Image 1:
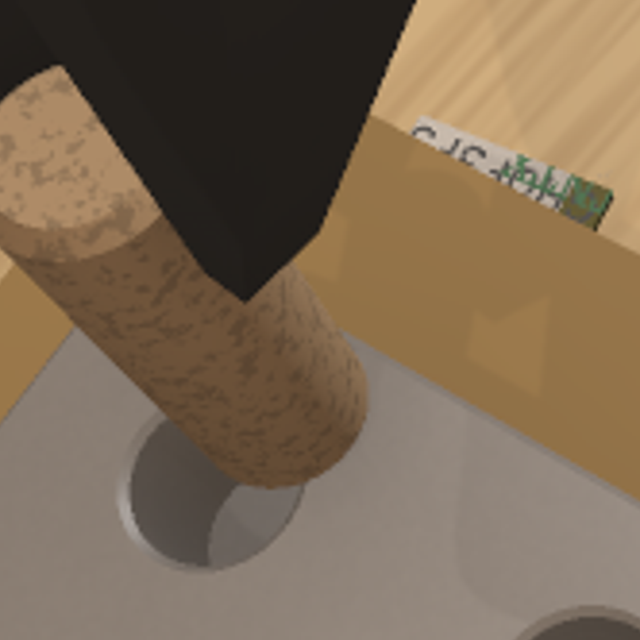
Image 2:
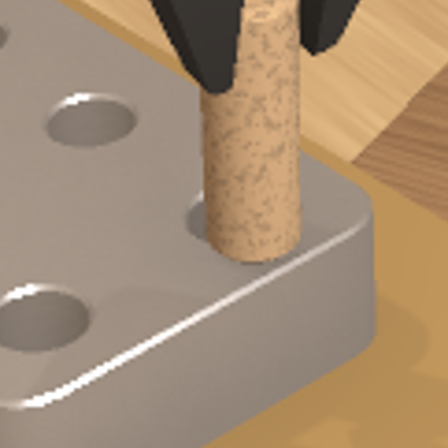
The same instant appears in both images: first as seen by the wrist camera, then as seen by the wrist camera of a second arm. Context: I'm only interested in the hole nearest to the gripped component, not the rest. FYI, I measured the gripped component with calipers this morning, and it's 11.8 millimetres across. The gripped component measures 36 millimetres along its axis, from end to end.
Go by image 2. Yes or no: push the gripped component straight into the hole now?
No. Shift the gripped component 2 mm left and 6 mm away from the camera. Then guide it straight in.
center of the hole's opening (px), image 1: [212, 476]
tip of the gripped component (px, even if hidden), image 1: [288, 411]
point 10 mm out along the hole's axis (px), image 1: [155, 428]
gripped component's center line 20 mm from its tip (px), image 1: [184, 284]
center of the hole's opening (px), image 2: [234, 214]
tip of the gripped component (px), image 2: [253, 239]
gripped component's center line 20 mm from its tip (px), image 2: [250, 105]
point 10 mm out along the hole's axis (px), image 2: [229, 148]
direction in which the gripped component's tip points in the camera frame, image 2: [0.03, 0.79, 0.61]
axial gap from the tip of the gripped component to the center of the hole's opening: 0 mm
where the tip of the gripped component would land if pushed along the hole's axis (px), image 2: [253, 242]
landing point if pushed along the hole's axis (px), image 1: [289, 413]

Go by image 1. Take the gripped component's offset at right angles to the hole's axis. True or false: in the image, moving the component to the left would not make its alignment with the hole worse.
True
